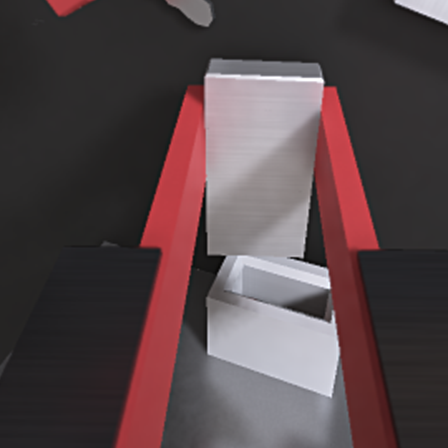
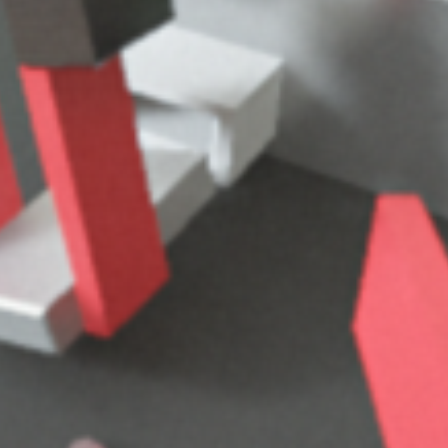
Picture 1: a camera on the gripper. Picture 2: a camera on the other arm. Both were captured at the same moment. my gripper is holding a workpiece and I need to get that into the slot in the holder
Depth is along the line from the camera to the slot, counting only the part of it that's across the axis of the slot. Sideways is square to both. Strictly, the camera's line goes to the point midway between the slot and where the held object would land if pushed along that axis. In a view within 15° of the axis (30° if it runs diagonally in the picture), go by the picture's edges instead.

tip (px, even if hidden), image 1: (255, 244)
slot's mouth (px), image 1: (281, 285)
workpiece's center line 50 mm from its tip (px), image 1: (263, 95)
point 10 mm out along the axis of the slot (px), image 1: (283, 261)
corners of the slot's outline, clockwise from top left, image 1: (242, 259), (330, 284), (324, 314), (231, 286)
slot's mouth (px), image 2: (155, 122)
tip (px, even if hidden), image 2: (160, 165)
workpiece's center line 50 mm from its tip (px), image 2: (17, 296)
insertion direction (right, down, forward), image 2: [0.53, -0.48, 0.70]
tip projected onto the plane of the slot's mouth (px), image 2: (188, 137)
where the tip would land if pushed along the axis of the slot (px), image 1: (254, 275)
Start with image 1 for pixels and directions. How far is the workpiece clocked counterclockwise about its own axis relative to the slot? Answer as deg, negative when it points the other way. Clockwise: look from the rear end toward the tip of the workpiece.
+17
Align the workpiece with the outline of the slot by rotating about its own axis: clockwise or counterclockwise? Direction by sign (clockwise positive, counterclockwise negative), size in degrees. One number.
+17
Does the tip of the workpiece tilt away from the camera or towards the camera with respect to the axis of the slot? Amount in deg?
away, 1°
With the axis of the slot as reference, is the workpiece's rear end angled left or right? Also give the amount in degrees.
0°
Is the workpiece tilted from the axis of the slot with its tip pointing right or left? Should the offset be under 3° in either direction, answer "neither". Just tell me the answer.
neither
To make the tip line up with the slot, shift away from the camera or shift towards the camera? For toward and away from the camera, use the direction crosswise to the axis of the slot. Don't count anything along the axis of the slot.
towards
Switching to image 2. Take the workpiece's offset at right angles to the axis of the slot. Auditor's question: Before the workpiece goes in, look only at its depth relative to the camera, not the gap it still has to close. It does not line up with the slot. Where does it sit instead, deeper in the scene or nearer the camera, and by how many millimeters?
Nearer the camera, 4.5 mm
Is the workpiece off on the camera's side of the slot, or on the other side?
the camera's side
